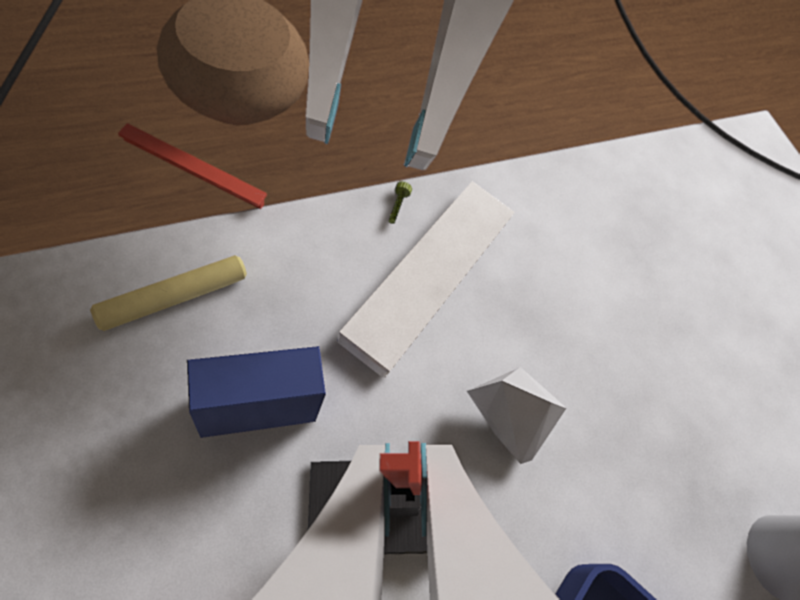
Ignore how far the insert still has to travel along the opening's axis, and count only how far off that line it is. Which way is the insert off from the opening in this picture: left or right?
right
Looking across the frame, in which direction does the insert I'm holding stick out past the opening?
To the right.
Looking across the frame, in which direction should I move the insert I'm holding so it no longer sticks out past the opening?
To the left.
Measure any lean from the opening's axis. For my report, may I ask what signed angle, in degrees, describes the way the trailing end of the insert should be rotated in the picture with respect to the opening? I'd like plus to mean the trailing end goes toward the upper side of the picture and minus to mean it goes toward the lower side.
+5°
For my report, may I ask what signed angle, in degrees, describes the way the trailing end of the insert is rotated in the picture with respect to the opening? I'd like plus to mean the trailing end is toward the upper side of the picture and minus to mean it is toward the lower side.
-5°
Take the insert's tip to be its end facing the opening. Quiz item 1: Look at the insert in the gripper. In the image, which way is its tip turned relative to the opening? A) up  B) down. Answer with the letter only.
A
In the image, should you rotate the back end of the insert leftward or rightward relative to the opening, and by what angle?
Rightward, 2°
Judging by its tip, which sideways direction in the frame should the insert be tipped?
Left
